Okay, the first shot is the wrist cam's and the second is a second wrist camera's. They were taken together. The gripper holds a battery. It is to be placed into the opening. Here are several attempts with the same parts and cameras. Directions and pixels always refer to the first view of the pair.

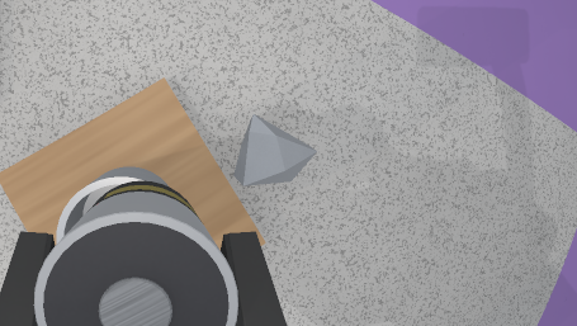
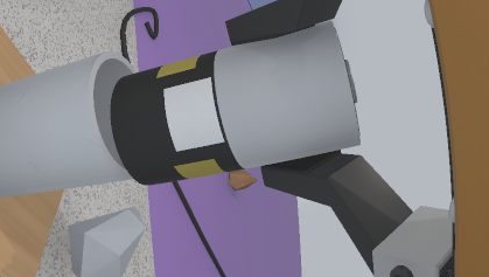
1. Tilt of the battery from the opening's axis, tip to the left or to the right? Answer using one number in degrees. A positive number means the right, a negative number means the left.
0.1
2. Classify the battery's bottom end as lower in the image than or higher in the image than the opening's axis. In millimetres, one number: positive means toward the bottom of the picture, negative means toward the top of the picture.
-2
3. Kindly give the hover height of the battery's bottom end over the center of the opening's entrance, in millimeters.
2 mm

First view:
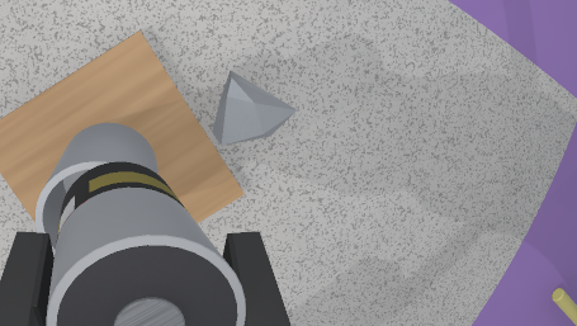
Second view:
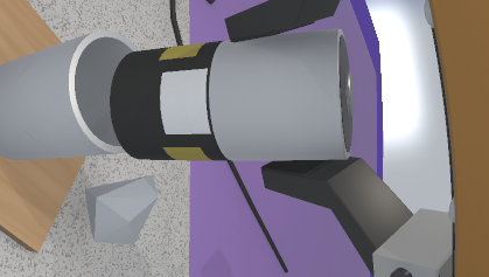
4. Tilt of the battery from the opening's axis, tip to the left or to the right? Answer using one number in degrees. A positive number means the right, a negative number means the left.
-5.6
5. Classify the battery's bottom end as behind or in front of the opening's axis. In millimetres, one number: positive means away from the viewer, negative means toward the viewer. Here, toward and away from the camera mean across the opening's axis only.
-5
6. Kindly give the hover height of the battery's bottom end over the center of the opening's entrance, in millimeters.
5 mm
